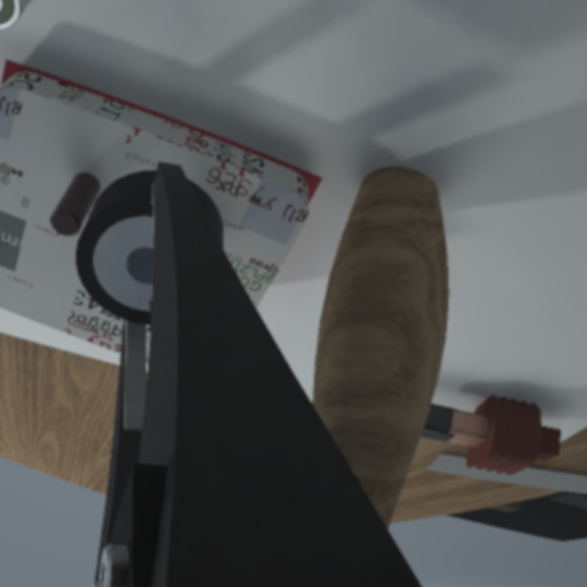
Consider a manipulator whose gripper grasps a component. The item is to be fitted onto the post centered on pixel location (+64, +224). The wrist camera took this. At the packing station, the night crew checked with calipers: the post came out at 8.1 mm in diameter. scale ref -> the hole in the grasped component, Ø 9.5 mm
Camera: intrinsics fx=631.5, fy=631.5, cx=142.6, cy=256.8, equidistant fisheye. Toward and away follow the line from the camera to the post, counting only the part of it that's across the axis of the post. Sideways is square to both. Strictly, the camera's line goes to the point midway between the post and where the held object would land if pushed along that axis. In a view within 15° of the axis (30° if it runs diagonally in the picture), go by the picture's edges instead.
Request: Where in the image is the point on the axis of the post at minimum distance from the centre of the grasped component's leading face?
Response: (62, 228)
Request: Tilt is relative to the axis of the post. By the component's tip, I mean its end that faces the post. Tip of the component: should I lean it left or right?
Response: Right.
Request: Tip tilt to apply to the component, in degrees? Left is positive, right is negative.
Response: -2°
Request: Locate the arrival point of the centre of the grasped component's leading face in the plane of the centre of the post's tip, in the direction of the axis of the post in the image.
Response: (157, 226)
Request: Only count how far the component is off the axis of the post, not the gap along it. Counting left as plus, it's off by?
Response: -21 mm
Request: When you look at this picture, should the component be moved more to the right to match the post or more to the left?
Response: left
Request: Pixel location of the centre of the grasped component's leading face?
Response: (156, 231)
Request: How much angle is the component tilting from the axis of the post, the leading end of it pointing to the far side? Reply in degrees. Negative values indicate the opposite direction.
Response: 6
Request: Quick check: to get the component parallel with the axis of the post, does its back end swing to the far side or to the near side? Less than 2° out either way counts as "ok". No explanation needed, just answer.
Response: far side
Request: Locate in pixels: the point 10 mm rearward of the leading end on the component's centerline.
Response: (151, 252)
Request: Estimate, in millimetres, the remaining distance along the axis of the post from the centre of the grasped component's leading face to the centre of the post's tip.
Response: 2 mm
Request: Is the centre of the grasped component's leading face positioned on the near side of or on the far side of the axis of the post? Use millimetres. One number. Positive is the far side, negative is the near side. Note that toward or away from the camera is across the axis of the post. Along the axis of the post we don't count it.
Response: -11
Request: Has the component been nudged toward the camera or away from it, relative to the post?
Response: Toward it
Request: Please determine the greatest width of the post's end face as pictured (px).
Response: 26
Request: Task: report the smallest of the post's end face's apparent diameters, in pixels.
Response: 21
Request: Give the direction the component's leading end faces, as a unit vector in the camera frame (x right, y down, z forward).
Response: [0.13, -0.51, 0.85]
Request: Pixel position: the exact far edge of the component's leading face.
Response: (131, 281)
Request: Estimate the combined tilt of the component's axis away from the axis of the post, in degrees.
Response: 7
